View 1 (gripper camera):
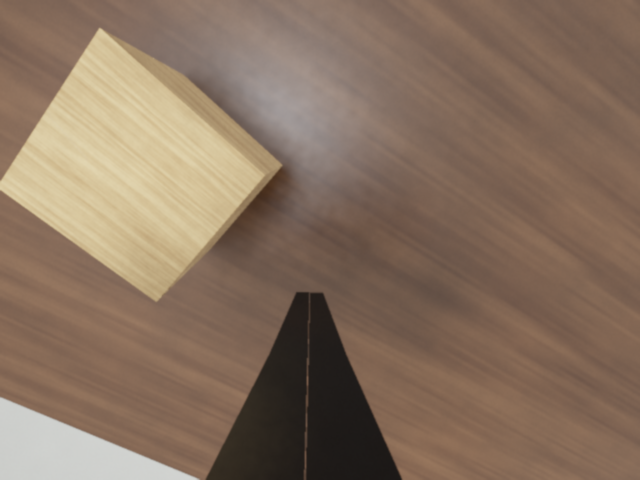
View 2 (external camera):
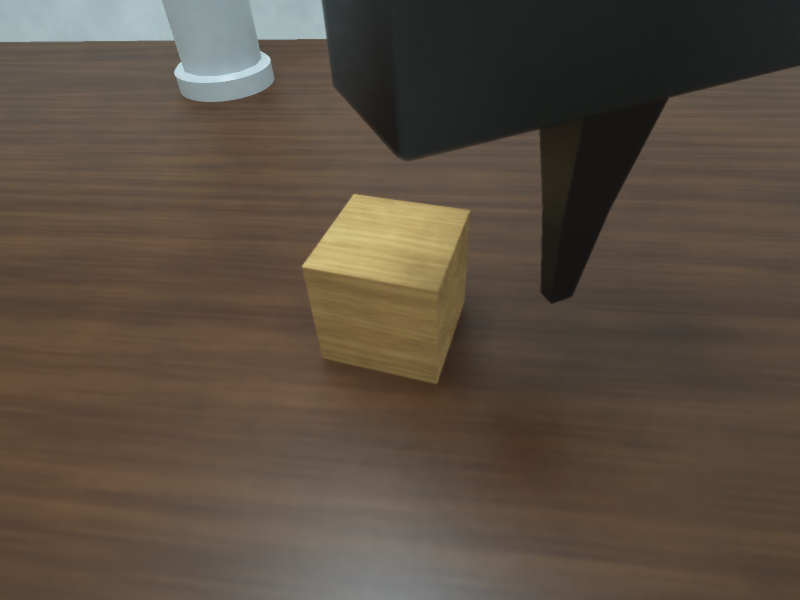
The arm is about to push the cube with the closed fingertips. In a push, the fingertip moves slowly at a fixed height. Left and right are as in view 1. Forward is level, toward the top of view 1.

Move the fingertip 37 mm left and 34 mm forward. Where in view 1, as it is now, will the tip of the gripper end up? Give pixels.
(201, 211)

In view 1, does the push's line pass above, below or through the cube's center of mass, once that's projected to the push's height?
Through it

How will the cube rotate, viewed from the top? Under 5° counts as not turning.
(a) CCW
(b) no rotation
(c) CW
b

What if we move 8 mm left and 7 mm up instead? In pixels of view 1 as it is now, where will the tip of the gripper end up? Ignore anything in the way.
(287, 308)

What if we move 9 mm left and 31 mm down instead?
(291, 269)

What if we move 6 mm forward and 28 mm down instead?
(310, 260)
